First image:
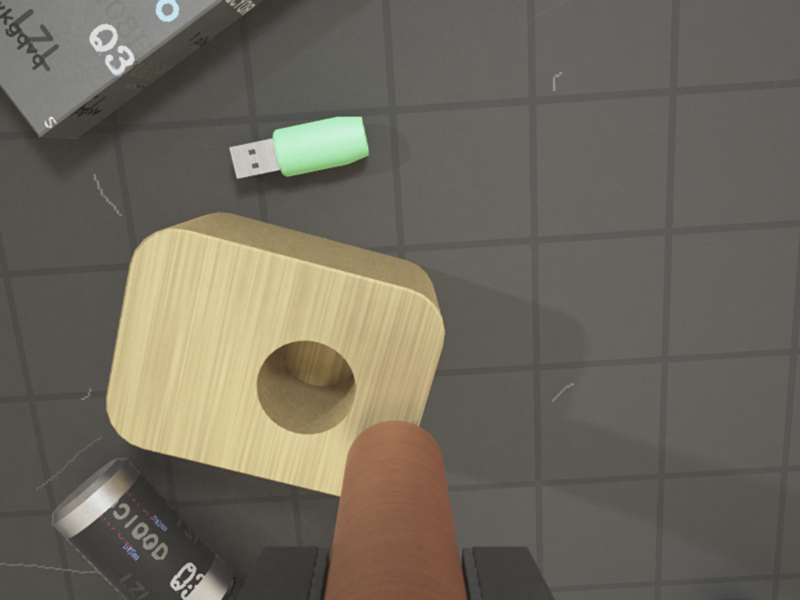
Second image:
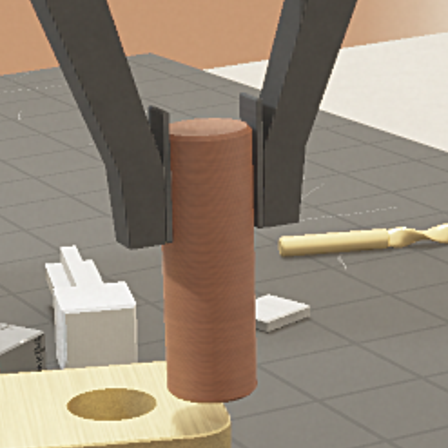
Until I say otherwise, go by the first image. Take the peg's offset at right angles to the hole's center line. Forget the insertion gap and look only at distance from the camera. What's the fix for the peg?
Move it toward the camera.

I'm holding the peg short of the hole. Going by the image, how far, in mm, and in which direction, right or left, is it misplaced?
23 mm, right

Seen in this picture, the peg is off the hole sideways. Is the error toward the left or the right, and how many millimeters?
Toward the right, 23 mm

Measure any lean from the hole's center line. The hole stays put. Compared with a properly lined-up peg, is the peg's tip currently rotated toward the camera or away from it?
The tip is rotated 2° away from the camera.
